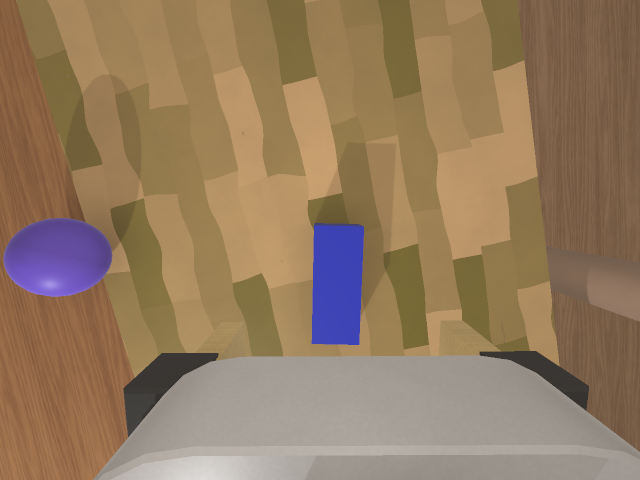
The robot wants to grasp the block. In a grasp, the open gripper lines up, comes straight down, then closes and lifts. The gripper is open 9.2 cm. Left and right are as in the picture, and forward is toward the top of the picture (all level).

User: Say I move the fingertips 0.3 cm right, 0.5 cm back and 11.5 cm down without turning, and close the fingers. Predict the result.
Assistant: It's held firmly, and lifts cleanly.
